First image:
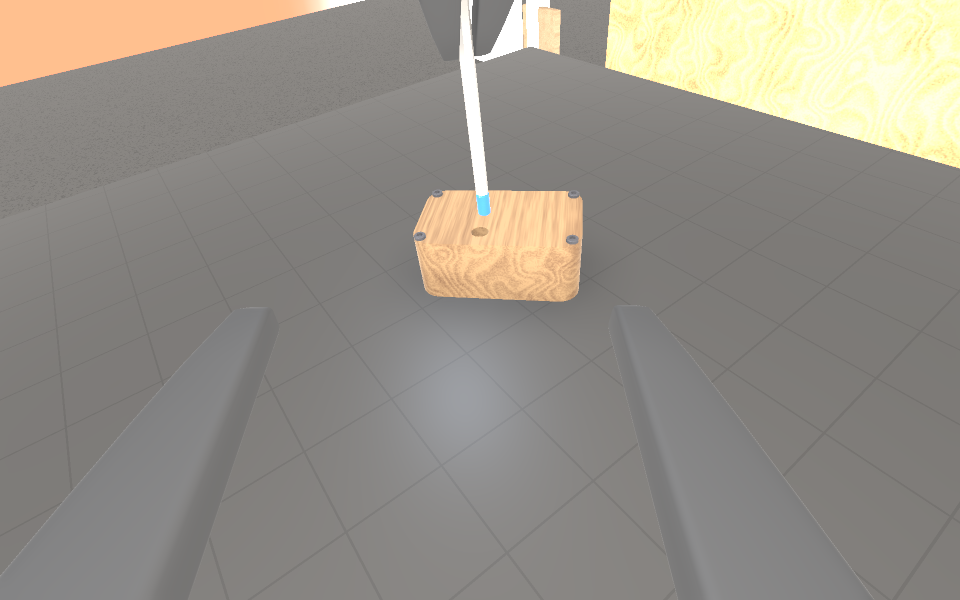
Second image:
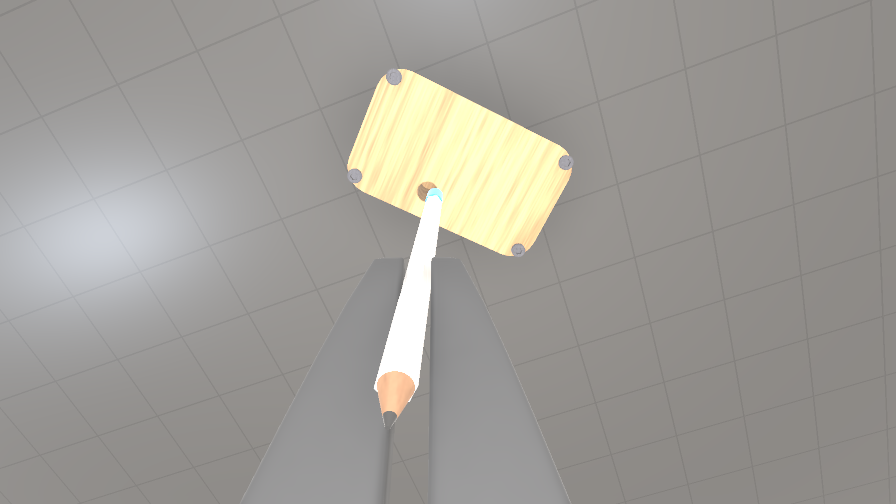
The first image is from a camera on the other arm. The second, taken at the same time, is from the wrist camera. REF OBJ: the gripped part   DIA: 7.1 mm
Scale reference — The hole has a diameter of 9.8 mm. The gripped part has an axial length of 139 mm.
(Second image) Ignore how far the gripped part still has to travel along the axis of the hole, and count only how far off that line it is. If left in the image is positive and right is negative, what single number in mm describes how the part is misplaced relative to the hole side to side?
-3.9 mm

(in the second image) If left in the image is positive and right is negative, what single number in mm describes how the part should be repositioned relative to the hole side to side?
+3.9 mm

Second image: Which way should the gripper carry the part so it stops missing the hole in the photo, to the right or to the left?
It should carry it to the left.

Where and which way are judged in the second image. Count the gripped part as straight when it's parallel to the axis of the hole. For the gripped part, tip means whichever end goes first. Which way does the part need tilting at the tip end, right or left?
Left

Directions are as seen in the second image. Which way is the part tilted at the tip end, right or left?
Right

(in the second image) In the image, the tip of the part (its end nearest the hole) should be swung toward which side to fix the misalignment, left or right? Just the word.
left

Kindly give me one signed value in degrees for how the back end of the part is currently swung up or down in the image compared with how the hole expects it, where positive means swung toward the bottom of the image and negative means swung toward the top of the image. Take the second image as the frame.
+3.1°

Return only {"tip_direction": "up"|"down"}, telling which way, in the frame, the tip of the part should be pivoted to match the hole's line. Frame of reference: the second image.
{"tip_direction": "down"}
